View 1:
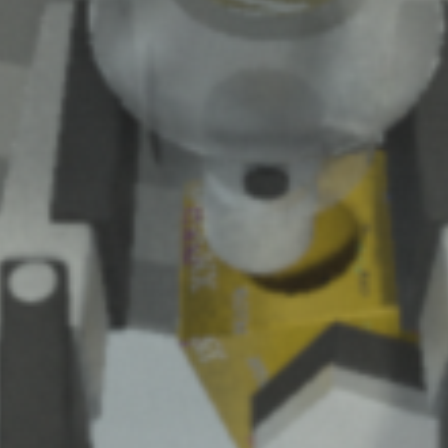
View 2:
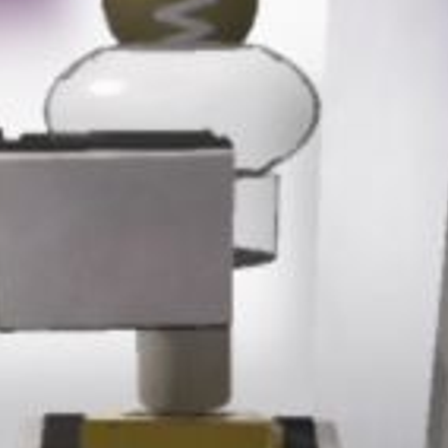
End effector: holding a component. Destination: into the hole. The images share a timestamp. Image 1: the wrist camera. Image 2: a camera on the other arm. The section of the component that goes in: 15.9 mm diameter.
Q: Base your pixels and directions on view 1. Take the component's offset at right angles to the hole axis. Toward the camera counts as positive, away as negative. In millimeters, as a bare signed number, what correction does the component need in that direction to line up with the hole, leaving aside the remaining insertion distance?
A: 2.7

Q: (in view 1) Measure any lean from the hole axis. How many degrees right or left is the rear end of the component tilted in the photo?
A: 13° right.

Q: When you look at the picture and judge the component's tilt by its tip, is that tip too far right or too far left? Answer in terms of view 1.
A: The tip is too far left.

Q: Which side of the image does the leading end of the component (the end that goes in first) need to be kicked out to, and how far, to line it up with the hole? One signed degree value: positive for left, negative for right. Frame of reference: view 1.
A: -13°

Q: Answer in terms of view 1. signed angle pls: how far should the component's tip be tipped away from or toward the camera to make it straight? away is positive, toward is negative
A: -6°

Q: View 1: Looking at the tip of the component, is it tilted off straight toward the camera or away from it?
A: Away

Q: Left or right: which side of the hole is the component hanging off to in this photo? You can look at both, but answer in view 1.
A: left
